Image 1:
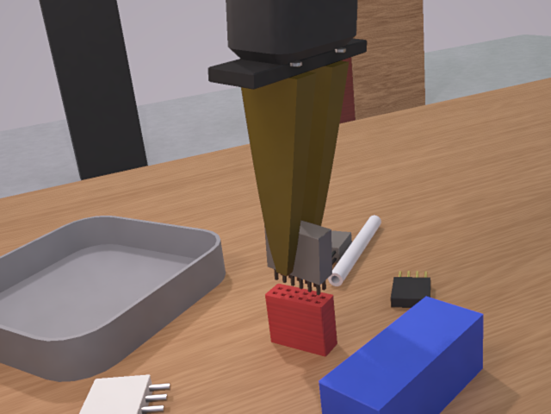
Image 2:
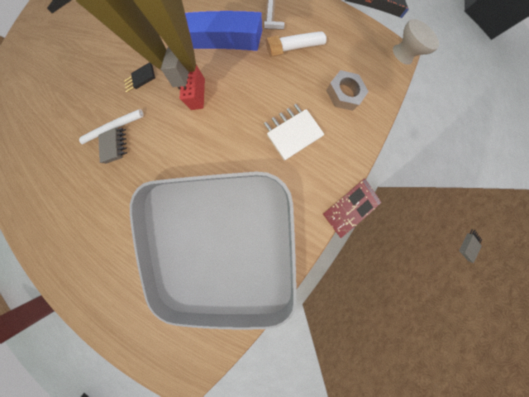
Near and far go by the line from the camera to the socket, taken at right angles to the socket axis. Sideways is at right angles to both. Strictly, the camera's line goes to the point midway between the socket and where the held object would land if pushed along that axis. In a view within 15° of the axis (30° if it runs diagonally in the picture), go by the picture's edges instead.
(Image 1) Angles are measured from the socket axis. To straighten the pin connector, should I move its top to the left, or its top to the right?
Top to the left

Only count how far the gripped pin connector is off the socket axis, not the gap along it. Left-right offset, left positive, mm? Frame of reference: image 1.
-1 mm

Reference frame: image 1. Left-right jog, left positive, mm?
1 mm

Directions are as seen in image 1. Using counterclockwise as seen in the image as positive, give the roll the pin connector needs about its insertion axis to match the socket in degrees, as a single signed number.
4

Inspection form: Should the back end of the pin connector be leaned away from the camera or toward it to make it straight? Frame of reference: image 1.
The back end should be leaned 6° away from the camera.
